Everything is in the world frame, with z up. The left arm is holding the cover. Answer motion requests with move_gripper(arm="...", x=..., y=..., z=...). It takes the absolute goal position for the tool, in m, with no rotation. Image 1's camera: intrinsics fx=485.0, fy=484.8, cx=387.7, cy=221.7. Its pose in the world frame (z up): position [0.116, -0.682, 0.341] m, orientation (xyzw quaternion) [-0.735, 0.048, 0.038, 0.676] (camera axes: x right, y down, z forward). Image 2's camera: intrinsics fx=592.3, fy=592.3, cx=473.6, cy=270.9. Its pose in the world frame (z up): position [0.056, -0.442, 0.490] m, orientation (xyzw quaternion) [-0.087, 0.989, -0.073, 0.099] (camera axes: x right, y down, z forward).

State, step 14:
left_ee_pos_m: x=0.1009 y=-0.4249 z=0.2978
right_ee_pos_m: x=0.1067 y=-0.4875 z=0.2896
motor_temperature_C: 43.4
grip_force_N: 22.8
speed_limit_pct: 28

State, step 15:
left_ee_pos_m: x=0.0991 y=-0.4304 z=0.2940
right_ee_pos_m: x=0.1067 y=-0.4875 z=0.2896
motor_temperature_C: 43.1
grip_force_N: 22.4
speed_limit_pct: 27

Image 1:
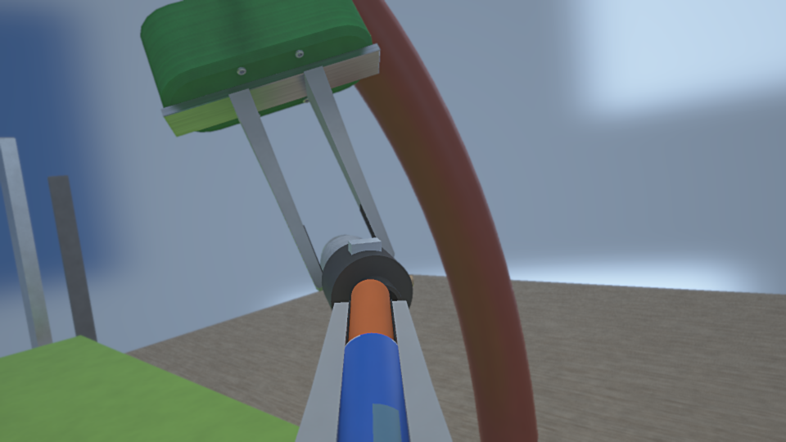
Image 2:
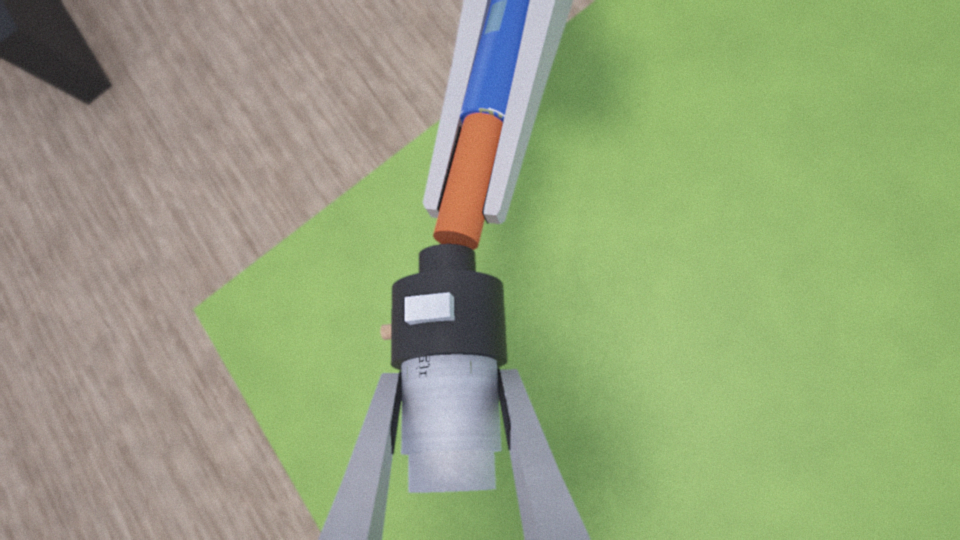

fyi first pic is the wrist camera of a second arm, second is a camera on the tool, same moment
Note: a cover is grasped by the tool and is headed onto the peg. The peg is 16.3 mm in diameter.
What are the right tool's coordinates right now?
x=0.1067 y=-0.4875 z=0.2896

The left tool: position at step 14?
x=0.1009 y=-0.4249 z=0.2978
